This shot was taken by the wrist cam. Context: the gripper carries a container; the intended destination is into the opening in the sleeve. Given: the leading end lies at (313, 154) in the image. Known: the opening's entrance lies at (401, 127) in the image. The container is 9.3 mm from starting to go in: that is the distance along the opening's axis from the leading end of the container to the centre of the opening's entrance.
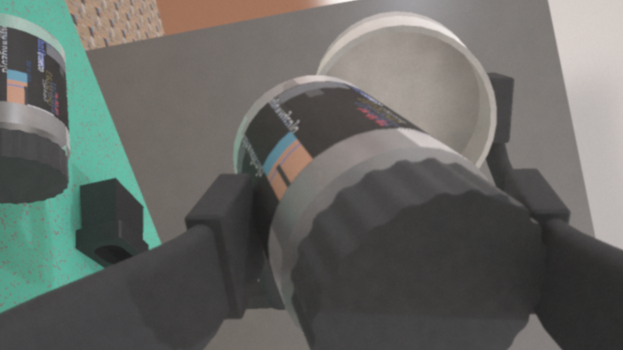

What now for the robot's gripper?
Tilt the container's tail end 20° to the left and 2° further from the camera, pivoting on its leading end. Move the container 23.7 mm to the right and 4.3 mm nearer to the camera. Then guide it straight in.
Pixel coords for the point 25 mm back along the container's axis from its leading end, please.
(344, 192)
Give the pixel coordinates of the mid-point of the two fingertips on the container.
(379, 218)
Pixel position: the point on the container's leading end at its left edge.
(241, 162)
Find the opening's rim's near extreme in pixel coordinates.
(406, 32)
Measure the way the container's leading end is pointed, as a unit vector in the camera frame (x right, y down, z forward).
[-0.39, -0.46, 0.79]
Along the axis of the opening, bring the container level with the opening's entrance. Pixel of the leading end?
(316, 140)
